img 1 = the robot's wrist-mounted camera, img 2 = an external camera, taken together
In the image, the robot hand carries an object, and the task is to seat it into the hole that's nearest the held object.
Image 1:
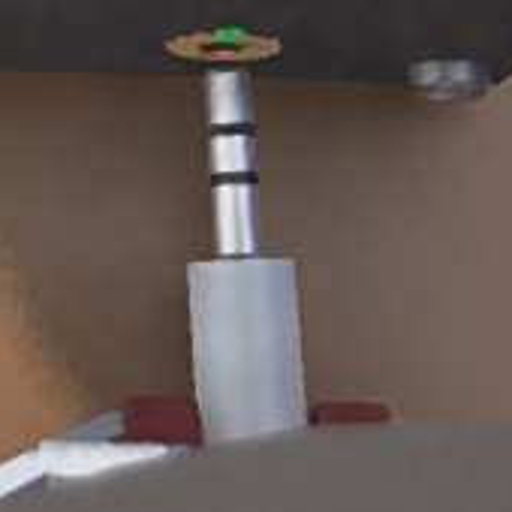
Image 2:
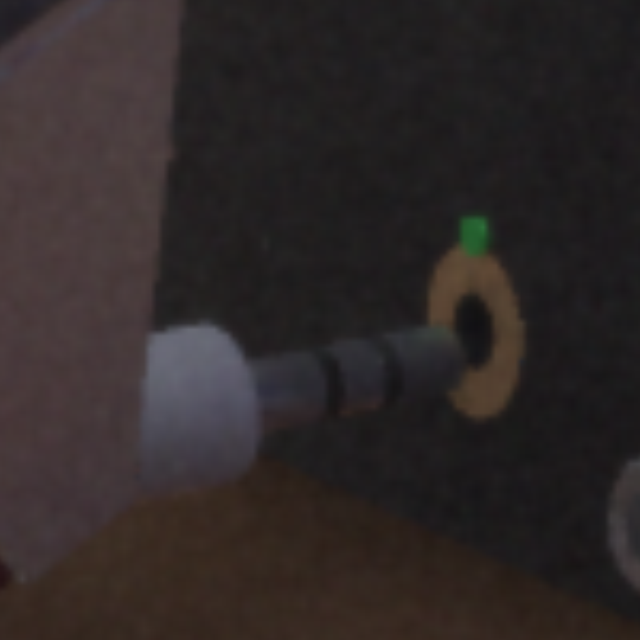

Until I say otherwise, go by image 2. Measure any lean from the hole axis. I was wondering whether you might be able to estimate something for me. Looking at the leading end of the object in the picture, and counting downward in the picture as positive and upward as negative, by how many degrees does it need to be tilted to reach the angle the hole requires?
+4°

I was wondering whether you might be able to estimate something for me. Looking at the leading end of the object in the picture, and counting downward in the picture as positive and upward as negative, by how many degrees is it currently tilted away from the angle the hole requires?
-4°

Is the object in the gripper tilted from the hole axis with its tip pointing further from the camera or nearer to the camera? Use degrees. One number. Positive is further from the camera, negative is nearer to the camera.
3

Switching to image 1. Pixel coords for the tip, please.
(226, 69)

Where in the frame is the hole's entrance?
(223, 47)

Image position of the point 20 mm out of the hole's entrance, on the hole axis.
(225, 326)

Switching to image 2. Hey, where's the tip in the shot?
(452, 357)

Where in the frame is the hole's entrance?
(474, 330)

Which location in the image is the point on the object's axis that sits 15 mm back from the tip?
(196, 407)

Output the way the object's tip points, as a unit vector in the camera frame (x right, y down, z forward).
[0.82, -0.11, 0.56]

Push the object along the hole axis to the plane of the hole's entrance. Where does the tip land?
(476, 354)

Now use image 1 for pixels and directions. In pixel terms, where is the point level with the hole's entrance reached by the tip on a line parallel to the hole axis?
(226, 50)
